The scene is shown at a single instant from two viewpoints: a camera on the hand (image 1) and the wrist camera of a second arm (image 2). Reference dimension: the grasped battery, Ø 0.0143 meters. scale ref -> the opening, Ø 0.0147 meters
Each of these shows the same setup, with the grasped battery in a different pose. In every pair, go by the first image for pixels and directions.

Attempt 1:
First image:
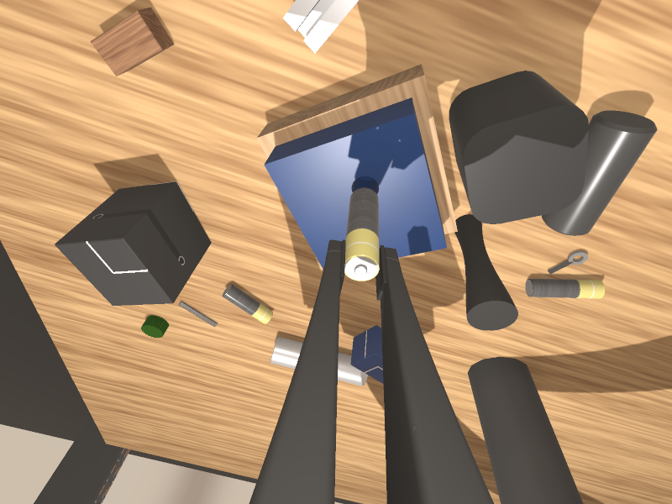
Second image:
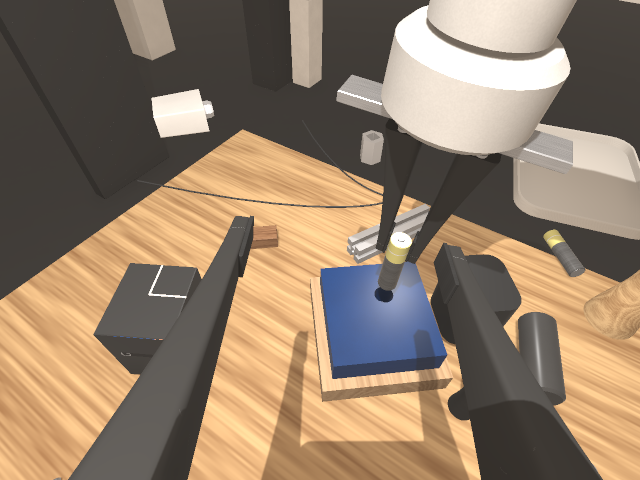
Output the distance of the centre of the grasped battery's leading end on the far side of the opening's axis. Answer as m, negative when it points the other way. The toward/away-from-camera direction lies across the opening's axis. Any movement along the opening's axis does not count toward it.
-0.0017
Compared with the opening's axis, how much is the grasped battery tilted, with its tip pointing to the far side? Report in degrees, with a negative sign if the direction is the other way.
0
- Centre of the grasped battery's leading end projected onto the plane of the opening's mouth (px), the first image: (365,185)
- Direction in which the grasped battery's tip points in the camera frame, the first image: [0.09, -0.66, 0.75]
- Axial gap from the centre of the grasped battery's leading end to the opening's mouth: 0.0138 m

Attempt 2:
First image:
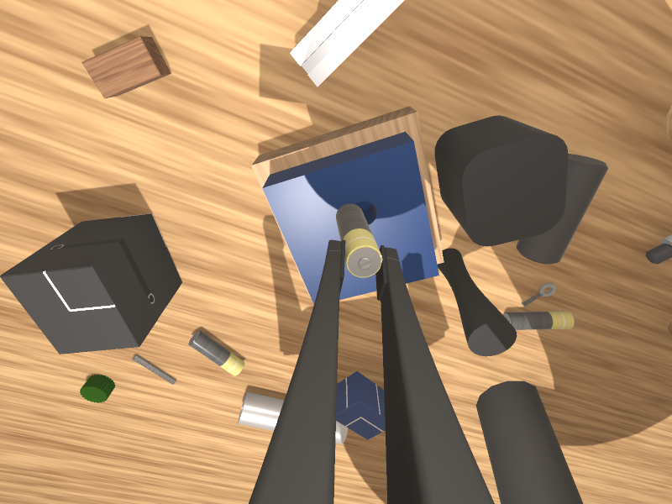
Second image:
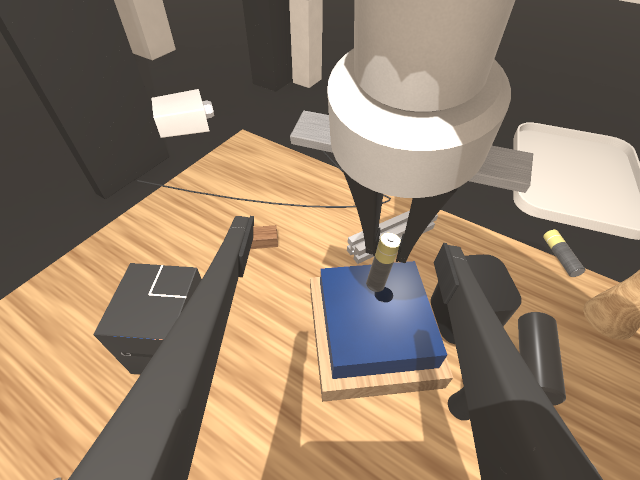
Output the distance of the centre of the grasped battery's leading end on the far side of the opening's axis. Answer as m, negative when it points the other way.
-0.0034
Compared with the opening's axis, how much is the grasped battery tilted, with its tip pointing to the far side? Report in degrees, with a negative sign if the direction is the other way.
+3
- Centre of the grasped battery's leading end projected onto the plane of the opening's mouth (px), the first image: (348,210)
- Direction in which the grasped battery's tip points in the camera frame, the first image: [-0.08, -0.45, 0.89]
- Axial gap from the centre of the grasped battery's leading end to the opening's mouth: 0.0081 m

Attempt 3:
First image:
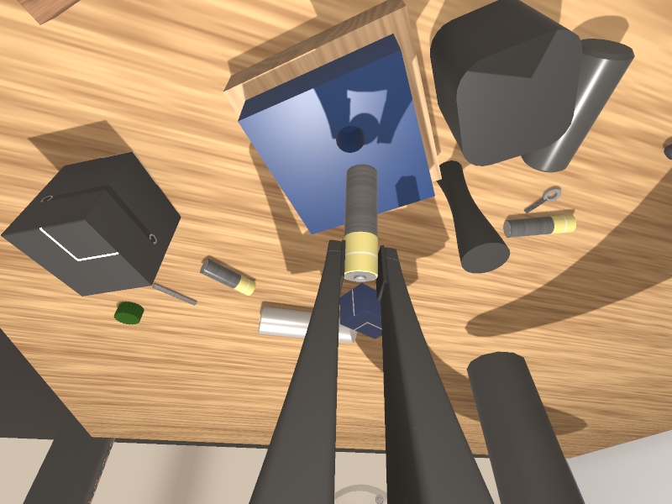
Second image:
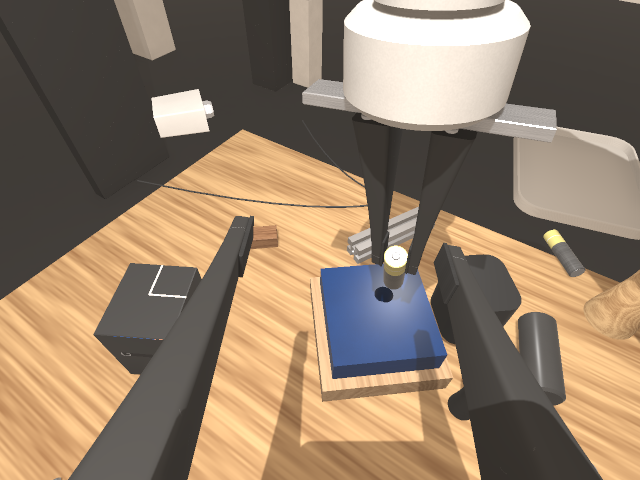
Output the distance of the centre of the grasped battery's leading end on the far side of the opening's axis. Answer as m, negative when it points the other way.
+0.0033
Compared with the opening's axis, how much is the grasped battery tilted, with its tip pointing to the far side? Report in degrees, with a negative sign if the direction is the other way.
-19
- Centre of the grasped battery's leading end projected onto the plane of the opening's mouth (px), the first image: (358,144)
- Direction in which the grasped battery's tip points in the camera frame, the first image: [0.04, -0.92, 0.38]
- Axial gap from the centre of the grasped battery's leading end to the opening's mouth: 0.0250 m

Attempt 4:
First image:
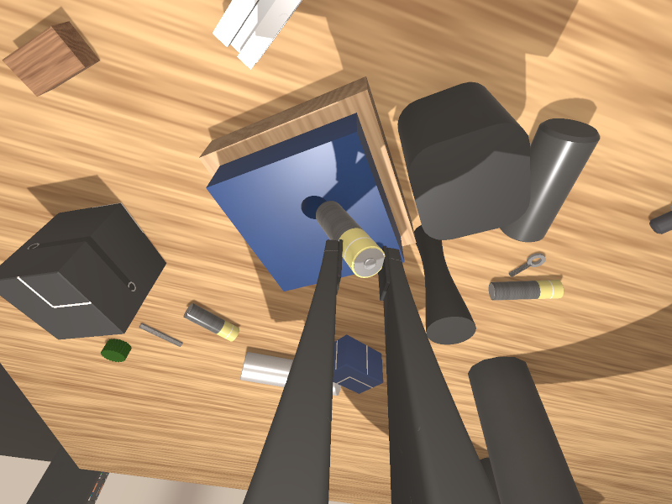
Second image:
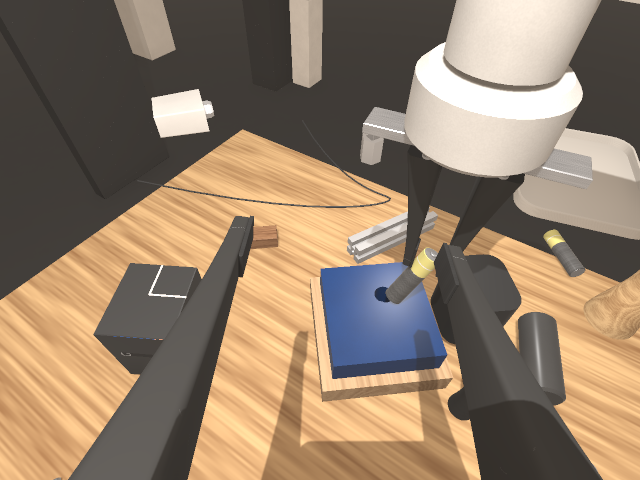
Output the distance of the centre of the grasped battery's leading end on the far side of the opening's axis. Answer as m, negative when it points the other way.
+0.0005
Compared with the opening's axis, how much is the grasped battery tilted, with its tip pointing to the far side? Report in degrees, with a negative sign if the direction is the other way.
+15
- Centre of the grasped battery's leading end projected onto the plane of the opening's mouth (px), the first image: (329,210)
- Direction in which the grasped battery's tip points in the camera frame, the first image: [-0.33, -0.47, 0.82]
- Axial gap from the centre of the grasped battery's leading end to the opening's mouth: 0.0029 m

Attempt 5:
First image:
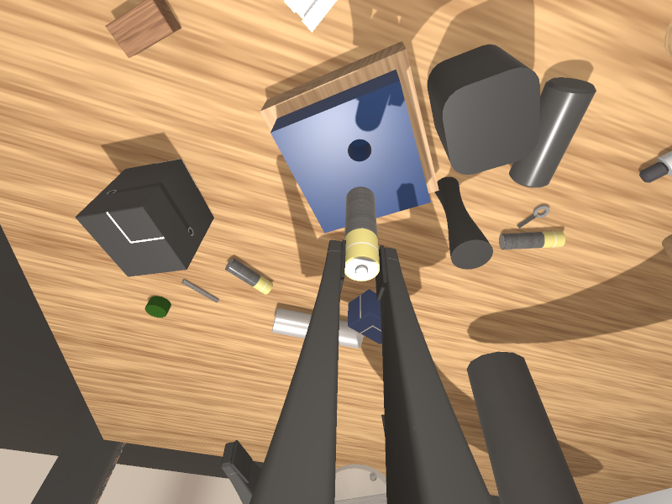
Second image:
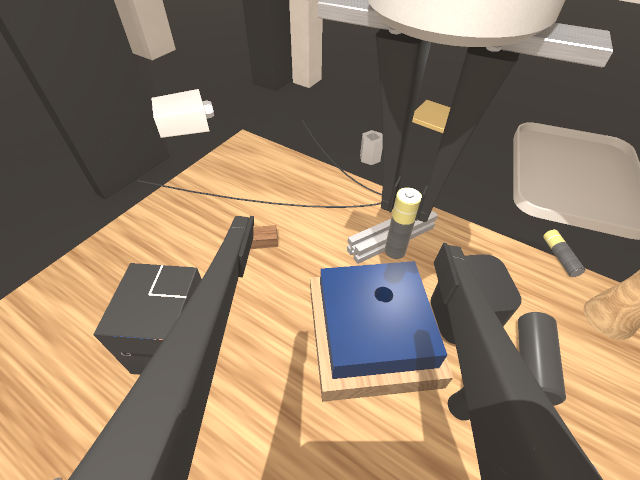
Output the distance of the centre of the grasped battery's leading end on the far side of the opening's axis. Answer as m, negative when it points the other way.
0.0000
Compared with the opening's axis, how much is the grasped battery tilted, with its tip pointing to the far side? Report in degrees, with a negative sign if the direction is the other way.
0
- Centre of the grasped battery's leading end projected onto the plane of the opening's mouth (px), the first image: (359,150)
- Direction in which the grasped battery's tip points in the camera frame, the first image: [0.04, -0.67, 0.74]
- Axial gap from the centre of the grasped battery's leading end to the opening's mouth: 0.0536 m
